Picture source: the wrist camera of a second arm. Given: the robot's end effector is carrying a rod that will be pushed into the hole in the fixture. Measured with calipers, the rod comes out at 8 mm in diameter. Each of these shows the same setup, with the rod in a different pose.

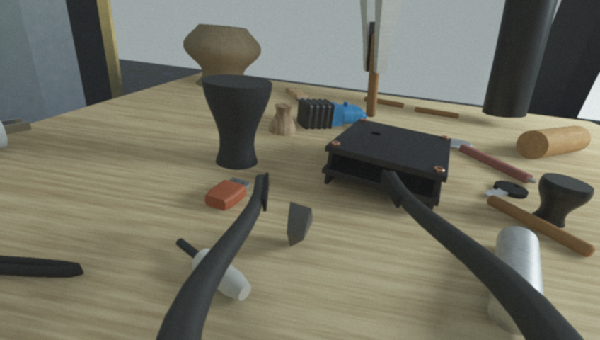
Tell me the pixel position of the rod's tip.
[370, 116]

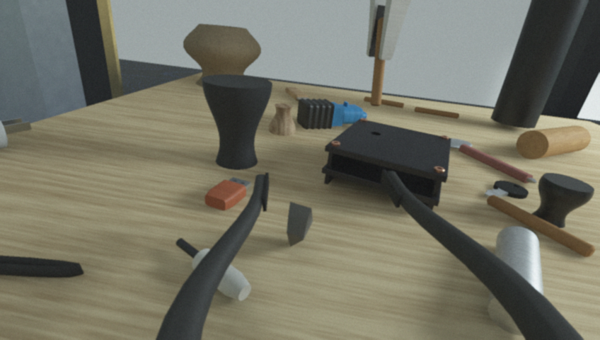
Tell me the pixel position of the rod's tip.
[375, 106]

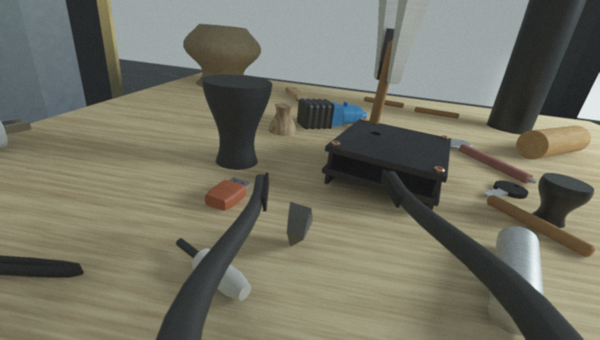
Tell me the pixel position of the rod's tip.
[373, 123]

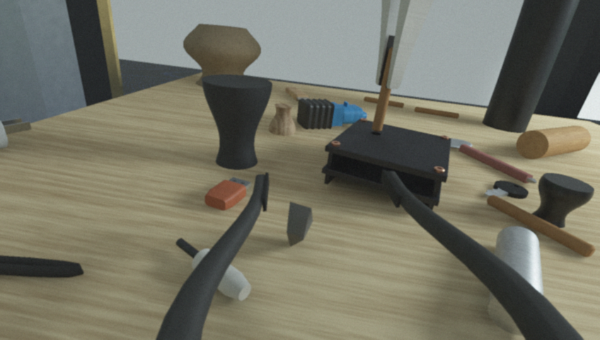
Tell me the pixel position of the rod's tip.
[376, 130]

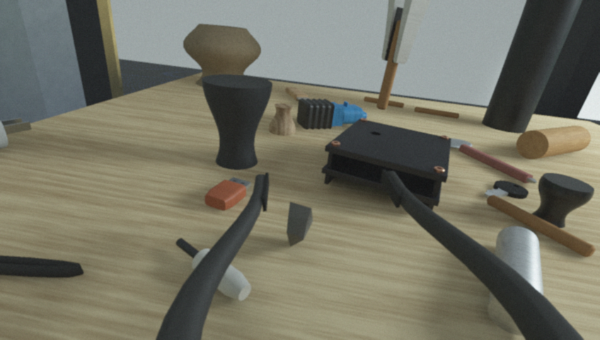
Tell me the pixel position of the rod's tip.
[381, 108]

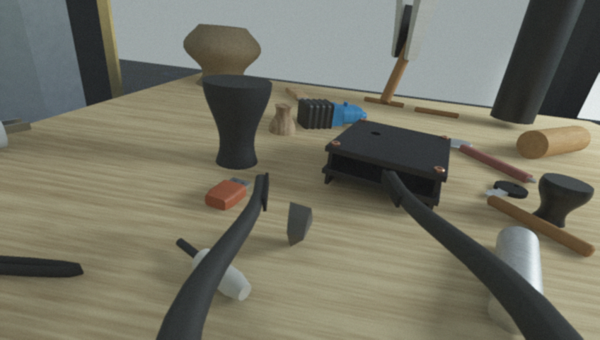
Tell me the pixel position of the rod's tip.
[383, 102]

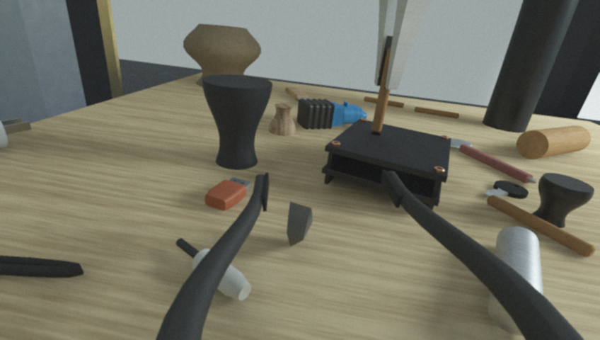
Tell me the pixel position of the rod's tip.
[375, 131]

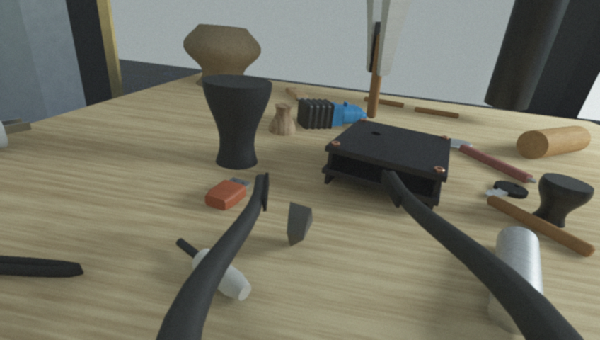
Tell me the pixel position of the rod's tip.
[370, 117]
